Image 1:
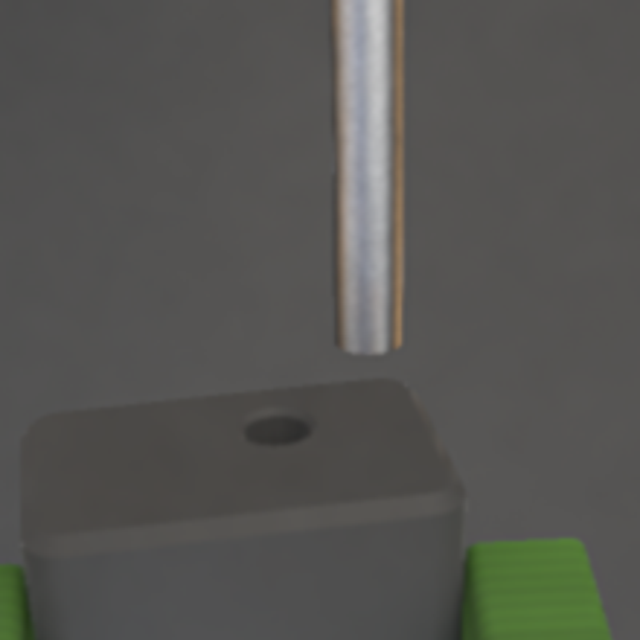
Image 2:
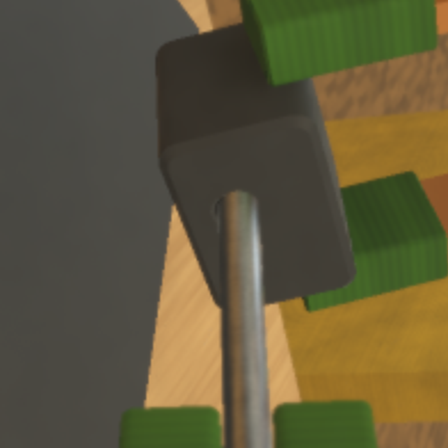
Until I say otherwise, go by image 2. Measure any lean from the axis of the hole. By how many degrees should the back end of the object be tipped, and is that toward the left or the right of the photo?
2°, toward the right.

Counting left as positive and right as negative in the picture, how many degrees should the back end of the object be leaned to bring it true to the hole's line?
-2°

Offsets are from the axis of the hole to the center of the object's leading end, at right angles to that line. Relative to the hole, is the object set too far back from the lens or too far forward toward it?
Too far forward toward the lens, 7.9 mm.

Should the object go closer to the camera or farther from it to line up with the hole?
Farther

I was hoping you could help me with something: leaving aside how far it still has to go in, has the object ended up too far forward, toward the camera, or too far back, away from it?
forward

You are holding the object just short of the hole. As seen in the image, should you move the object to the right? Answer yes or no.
No
